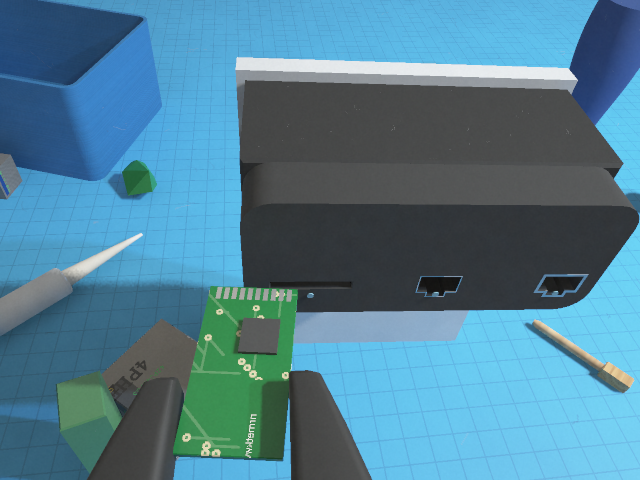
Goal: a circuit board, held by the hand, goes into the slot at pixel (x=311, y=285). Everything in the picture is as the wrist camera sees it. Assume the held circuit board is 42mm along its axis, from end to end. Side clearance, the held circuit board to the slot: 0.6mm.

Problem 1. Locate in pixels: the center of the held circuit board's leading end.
[254, 289]

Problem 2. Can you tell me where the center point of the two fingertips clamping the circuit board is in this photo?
[235, 383]

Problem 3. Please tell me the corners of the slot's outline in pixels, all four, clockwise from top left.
[270, 282], [351, 282], [350, 288], [270, 288]

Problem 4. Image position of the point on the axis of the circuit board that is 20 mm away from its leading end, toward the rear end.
[243, 358]

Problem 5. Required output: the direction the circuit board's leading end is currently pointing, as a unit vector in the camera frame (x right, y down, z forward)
[0.04, -0.74, 0.67]

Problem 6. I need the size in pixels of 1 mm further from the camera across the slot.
2.1

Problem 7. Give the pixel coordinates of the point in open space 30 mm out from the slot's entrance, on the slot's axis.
[317, 379]

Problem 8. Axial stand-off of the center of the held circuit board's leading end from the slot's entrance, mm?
9.8 mm

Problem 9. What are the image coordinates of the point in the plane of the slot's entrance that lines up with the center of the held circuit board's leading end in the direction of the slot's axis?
[255, 260]

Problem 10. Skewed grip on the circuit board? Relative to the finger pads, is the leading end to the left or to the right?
right

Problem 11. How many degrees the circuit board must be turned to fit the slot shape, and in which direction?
3° clockwise

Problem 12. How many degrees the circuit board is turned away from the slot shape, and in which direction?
3° counterclockwise

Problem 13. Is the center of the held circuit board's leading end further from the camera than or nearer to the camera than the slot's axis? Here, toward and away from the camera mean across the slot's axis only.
nearer

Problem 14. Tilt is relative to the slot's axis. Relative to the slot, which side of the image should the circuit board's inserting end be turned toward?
Left

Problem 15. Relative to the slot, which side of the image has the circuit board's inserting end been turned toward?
Right

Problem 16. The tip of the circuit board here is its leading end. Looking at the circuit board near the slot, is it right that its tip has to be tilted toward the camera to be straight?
No

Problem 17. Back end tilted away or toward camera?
away
